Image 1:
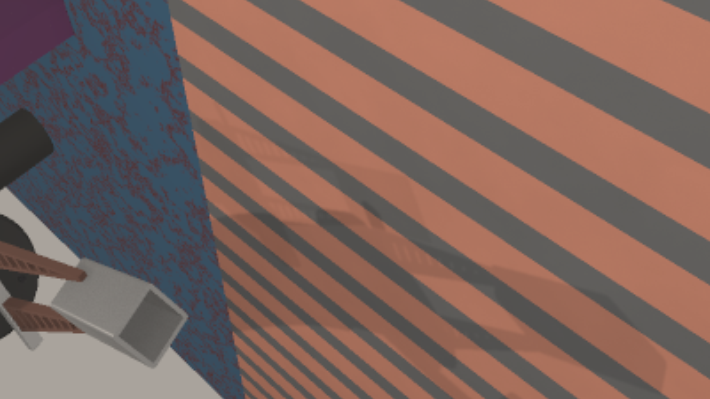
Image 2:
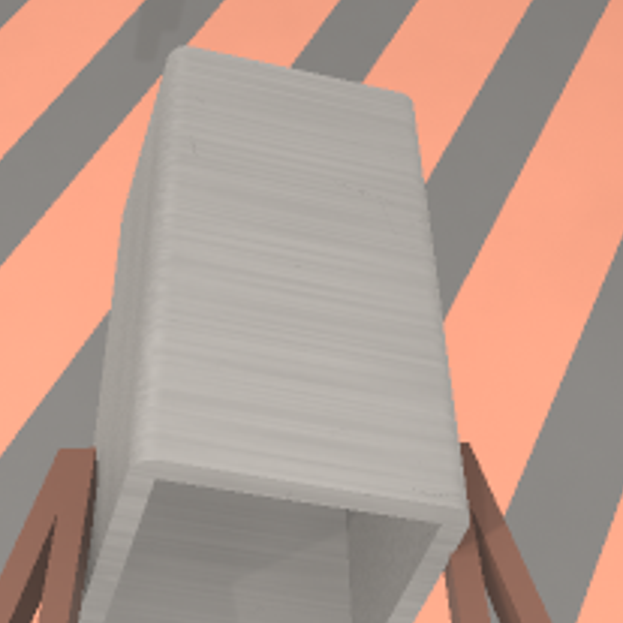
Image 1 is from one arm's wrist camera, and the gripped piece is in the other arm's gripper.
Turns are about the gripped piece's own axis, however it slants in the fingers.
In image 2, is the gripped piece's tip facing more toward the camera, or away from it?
Away

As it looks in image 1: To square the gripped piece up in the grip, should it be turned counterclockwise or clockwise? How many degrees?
16° clockwise

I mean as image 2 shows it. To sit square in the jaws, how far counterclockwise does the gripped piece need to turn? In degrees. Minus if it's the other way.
+16
